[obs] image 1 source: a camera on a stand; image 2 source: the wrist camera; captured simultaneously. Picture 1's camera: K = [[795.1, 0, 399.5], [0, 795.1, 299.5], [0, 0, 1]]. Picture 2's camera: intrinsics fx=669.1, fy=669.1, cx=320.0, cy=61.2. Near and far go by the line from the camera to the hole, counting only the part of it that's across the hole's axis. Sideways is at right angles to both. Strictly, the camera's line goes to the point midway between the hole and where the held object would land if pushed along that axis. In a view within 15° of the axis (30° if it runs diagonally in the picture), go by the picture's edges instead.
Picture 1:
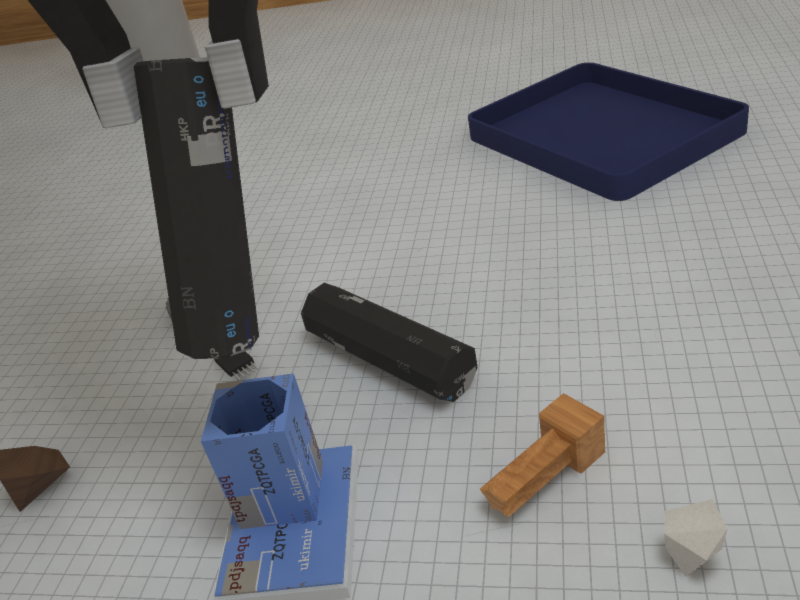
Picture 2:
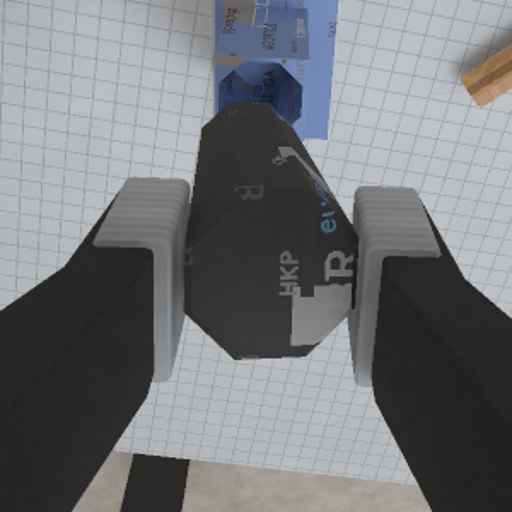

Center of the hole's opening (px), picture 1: [248, 406]
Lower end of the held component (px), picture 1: [218, 346]
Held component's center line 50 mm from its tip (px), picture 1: [199, 198]
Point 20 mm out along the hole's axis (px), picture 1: [232, 364]
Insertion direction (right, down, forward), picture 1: [0.17, 0.80, 0.58]
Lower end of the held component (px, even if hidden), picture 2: [247, 146]
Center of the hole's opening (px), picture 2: [260, 99]
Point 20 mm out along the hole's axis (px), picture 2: [256, 131]
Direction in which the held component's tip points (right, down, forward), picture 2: [-0.15, -0.08, 0.99]
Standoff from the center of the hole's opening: 2.8 cm
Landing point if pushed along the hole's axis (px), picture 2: [253, 100]
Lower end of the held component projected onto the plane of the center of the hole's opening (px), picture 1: [242, 407]
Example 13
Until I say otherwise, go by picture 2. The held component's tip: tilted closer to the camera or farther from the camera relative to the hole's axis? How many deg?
Farther, 20°
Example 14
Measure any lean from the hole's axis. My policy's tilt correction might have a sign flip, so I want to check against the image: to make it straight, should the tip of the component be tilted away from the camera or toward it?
The tip should be tilted toward the camera.
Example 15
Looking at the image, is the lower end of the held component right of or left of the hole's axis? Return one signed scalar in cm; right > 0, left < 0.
-0.2
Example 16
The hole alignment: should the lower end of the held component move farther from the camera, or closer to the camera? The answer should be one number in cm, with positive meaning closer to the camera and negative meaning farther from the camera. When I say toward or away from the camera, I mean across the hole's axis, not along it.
0.0
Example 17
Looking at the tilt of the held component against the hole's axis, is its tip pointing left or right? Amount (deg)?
Left, 4°
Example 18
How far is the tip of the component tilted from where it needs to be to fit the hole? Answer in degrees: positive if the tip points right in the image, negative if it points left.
-4°
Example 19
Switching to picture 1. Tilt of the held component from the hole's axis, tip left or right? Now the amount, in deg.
Left, 13°
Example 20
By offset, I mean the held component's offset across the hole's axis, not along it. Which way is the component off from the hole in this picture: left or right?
left
